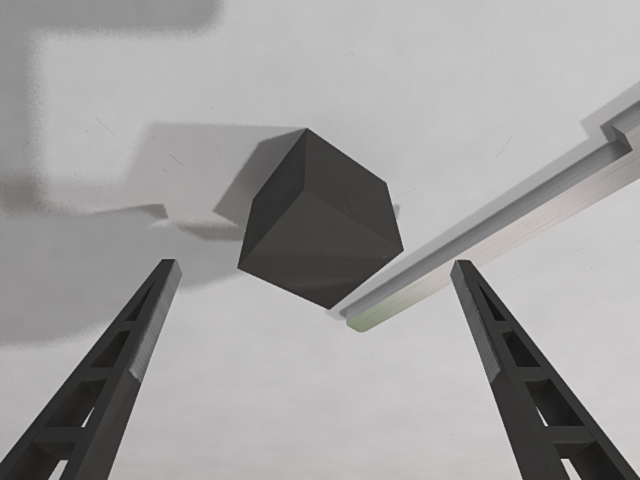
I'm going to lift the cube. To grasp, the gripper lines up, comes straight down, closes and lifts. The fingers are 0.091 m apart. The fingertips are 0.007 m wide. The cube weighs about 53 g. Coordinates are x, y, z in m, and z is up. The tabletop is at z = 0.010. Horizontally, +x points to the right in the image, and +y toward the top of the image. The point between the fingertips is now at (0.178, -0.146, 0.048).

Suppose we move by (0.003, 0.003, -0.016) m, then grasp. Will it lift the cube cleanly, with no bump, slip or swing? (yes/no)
yes

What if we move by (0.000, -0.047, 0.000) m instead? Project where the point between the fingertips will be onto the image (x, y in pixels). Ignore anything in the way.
(317, 343)

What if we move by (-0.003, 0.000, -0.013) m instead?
(308, 240)
